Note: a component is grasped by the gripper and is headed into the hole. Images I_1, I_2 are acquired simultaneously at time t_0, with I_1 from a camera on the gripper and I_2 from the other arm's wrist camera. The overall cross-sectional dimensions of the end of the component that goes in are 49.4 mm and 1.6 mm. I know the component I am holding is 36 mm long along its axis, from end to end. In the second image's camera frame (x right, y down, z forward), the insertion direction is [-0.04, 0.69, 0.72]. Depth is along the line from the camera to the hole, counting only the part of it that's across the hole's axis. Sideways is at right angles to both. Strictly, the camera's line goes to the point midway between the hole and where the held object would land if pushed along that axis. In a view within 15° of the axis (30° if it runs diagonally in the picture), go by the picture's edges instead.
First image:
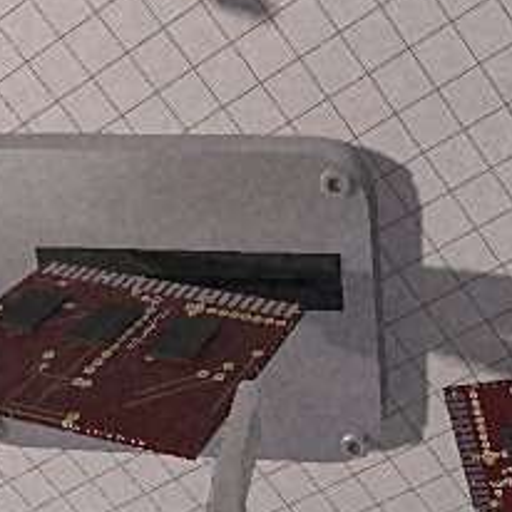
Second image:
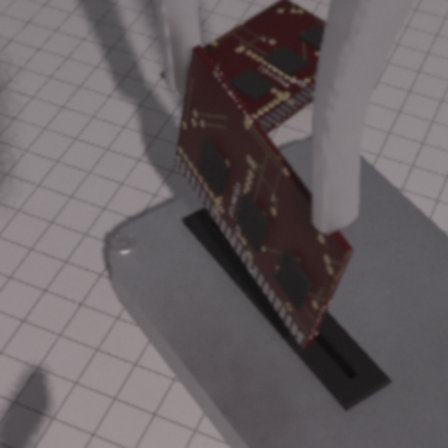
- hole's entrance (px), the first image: (186, 281)
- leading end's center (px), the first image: (171, 285)
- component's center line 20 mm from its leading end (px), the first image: (101, 353)
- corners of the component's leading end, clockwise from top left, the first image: (51, 260), (301, 304), (302, 312), (52, 268)
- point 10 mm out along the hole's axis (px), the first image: (167, 309)
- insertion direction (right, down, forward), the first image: [0.12, -0.34, 0.93]
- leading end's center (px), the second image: (238, 250)
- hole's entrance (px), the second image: (279, 292)
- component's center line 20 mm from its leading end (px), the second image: (254, 193)
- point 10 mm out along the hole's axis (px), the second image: (282, 262)
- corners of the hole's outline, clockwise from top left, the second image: (211, 222), (218, 218), (357, 372), (349, 377)
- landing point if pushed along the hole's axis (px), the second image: (237, 297)
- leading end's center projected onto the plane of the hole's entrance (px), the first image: (202, 242)

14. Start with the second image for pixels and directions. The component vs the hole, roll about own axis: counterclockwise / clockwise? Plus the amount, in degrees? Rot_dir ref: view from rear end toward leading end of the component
2 degrees clockwise

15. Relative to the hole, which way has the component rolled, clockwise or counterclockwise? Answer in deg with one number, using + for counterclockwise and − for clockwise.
-2

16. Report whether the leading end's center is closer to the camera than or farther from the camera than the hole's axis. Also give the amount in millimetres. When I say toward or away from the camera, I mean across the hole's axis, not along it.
2.0 mm closer

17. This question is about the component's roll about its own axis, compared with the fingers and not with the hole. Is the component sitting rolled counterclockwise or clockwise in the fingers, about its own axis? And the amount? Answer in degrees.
0 degrees

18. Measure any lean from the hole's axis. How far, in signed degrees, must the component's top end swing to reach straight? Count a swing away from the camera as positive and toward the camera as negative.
+8°

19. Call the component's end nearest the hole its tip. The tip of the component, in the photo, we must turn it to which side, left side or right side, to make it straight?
right

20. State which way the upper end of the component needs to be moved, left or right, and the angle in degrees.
Left, 7 degrees

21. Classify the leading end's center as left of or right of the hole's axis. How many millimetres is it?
9.0 mm left

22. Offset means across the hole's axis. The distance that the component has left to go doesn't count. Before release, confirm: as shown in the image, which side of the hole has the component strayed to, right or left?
Left

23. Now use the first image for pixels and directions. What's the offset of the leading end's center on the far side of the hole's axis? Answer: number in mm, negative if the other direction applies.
-9.0

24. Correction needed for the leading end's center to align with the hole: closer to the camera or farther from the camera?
farther
